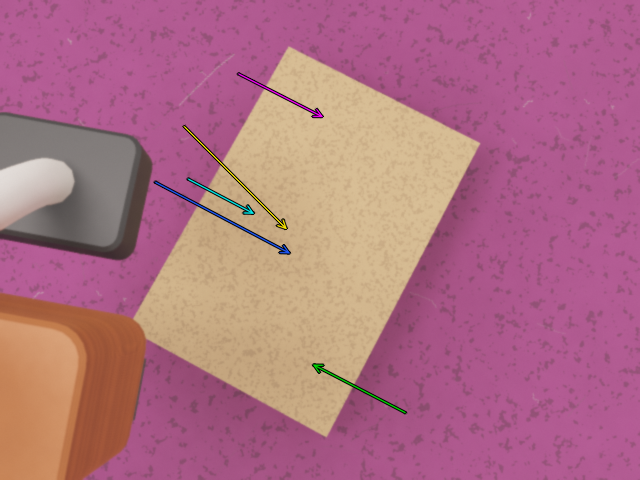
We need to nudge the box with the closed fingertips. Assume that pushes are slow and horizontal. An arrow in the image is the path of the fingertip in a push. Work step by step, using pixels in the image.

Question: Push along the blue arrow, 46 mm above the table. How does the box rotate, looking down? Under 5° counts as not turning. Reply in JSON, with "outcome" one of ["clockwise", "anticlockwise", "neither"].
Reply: Center of mass: (308, 244)
Path: (155, 182) to (288, 252)
Looking along the push, its line passes 11 mm right of the center of mass.
Pushing on the right turns it counterclockwise.
Answer: {"outcome": "anticlockwise"}
